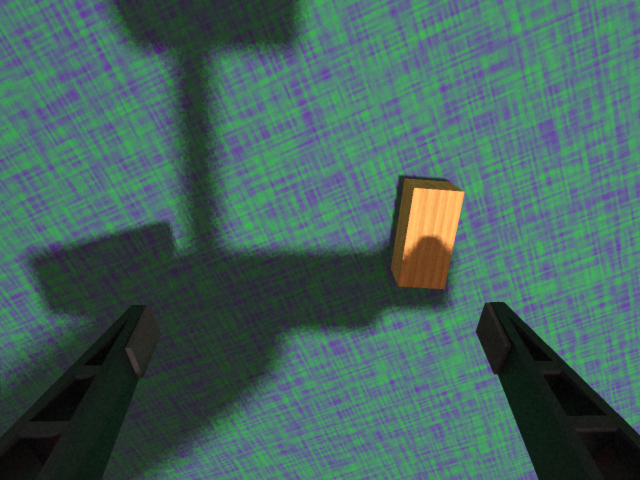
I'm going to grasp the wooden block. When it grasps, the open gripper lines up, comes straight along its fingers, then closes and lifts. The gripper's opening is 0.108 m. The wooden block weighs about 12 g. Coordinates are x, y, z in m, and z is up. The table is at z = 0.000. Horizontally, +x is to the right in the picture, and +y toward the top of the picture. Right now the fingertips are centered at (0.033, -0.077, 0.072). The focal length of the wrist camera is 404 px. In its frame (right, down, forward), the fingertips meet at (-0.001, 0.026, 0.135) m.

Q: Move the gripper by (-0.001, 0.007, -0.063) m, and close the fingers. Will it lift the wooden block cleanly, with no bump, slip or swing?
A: No.

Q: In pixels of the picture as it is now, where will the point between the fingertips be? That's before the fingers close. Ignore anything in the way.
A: (315, 234)

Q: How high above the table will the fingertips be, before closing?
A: 0.009 m

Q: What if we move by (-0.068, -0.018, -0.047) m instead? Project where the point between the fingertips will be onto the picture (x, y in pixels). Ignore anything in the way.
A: (170, 299)

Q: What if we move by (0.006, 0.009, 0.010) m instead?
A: (339, 311)

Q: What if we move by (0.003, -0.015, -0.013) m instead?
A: (326, 334)

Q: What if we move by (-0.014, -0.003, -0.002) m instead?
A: (278, 323)
